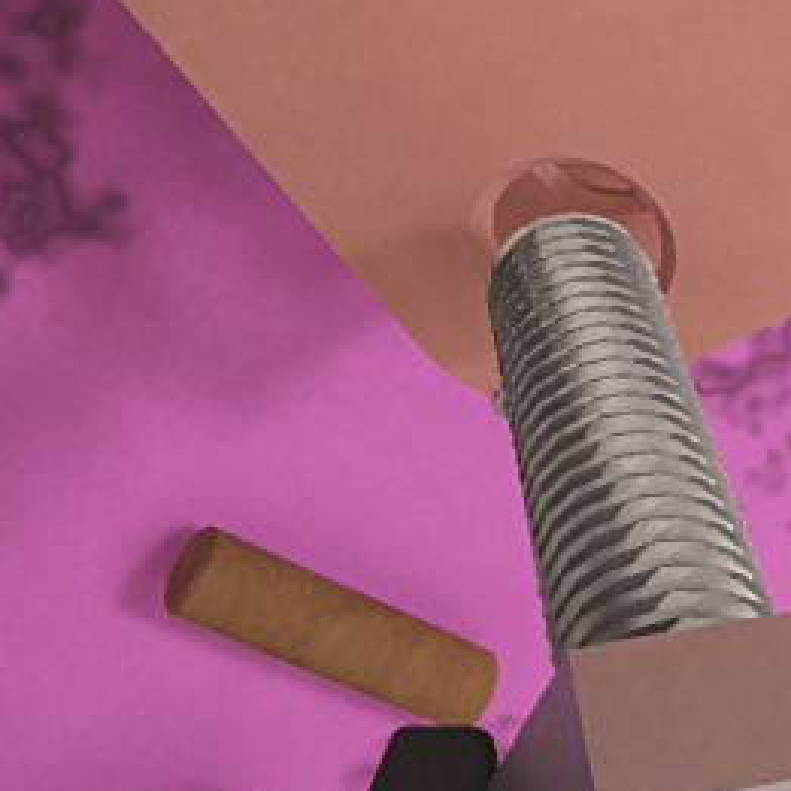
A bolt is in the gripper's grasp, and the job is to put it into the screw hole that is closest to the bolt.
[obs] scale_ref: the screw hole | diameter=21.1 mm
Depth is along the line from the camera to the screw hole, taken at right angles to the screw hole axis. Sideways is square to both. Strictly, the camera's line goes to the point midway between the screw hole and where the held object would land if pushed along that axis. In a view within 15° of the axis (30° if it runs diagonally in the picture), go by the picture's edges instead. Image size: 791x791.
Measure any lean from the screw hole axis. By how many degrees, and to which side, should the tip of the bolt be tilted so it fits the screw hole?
16° to the right
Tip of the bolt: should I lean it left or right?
Right.
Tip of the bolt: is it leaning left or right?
Left.
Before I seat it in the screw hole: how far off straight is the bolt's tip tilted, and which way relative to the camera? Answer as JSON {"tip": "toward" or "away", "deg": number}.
{"tip": "away", "deg": 8}
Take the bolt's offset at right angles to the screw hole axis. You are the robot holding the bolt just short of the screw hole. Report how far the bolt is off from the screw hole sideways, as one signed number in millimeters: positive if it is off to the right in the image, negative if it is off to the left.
+0.8 mm
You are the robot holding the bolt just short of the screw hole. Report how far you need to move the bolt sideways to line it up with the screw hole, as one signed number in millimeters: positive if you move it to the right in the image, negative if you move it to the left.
-0.8 mm
